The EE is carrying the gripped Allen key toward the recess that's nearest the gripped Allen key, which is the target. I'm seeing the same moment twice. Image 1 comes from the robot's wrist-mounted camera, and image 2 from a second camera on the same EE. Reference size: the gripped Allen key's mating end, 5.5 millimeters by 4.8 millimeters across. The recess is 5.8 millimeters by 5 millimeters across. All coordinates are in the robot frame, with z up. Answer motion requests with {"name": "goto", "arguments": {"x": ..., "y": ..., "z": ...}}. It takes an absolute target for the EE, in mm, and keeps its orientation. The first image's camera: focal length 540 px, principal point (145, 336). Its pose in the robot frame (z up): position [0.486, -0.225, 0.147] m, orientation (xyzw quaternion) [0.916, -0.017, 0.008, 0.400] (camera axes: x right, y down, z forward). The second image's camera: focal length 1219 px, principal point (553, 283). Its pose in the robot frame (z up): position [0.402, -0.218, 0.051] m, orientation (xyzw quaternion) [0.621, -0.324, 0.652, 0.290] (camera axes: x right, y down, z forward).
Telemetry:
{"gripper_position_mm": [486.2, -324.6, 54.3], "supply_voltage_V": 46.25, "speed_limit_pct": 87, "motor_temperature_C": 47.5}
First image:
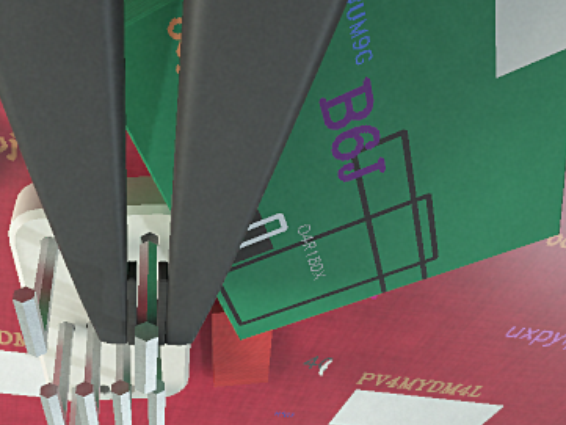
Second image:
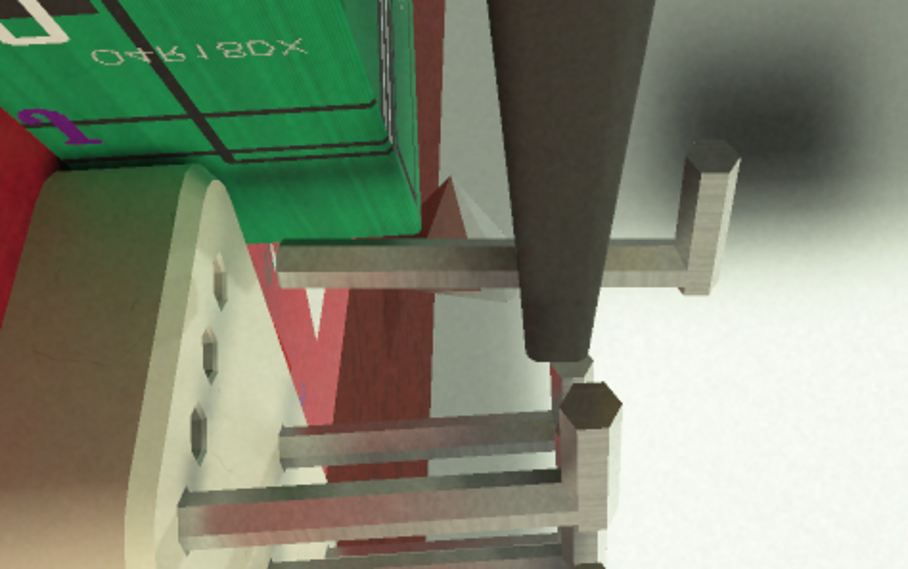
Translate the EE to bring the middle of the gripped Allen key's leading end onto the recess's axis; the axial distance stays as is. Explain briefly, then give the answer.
Now at [486.2, -324.6, 54.3]
Move by [0.6, -3.2, 0.0]
x: 486.2 + 0.6 = 486.8
y: -324.6 - 3.2 = -327.8
z: 54.3 + 0.0 = 54.3
Answer: {"name": "goto", "arguments": {"x": 486.8, "y": -327.8, "z": 54.3}}
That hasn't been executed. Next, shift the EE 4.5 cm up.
{"name": "goto", "arguments": {"x": 486.2, "y": -324.6, "z": 99.3}}
